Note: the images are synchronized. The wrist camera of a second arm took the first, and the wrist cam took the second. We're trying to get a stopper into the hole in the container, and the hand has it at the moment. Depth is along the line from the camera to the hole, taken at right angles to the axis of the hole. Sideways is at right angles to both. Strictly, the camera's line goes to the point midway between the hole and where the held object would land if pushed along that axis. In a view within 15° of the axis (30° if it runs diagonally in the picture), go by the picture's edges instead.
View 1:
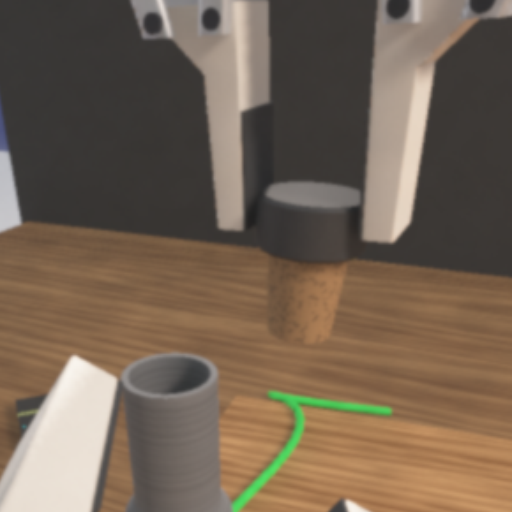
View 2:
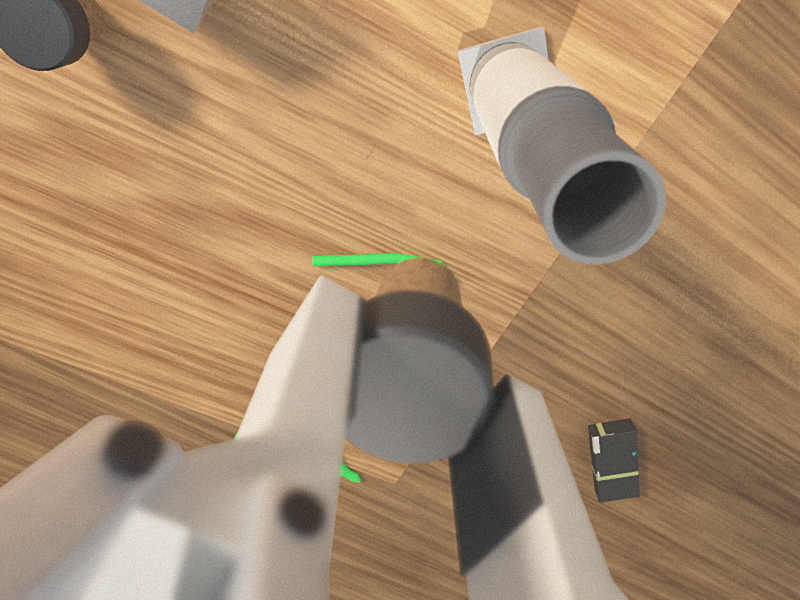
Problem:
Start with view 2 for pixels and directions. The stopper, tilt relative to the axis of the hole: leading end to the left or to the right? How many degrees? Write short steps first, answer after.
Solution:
Leading end at (419, 293)
30 mm back along its center line: (409, 377)
If it were straight, that would be at (422, 380)
The difference has a component of 10.9 px to the left
At about 5.68 px/mm, that's 10.9 / 5.68 = 1.9 mm
Its tail end leans asin(1.9 / 30) = 4° that way, so its leading end points to the right
=> Right, 4°
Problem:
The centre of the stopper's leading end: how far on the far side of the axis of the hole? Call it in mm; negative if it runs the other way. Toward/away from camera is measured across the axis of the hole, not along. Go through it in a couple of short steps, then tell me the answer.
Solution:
View 2: leading end at (419, 293), hole at (604, 210)
View 1: leading end at (298, 330), hole at (169, 374)
Let g be the gap along the axis, d the offset away from view 2's camera, and s the offset to the right in view 2
s ≈ -41.0 mm
In view 2 it looks -8.5 mm out along the axis: 0.47 g + 0.83 d + 0.3 s = -8.5
In view 1 it looks 9.7 mm out along the axis: 0.89 g + 0.43 d - 0.17 s = 9.7
Solving: g = 1.2 mm, d = 3.9 mm
=> 3.9
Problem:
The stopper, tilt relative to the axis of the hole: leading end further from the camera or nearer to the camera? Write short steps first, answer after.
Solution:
Leading end at (419, 293)
30 mm back along its center line: (409, 377)
If it were straight, that would be at (422, 380)
The difference has a component of 5.7 px nearer to the camera
At about 4.78 px/mm, that's 5.7 / 4.78 = 1.2 mm
Its tail end leans asin(1.2 / 30) = 2° that way, so its leading end points further from the camera
=> Further
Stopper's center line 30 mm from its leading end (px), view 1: (312, 222)
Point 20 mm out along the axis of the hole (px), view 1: (164, 298)
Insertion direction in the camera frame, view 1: [0.04, 0.87, 0.50]
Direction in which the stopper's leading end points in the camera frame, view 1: [-0.03, 0.86, 0.51]
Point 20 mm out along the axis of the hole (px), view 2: (637, 254)
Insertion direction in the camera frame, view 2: [0.01, -0.50, 0.86]
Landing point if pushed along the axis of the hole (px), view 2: (419, 292)
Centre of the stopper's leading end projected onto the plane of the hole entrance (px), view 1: (298, 333)
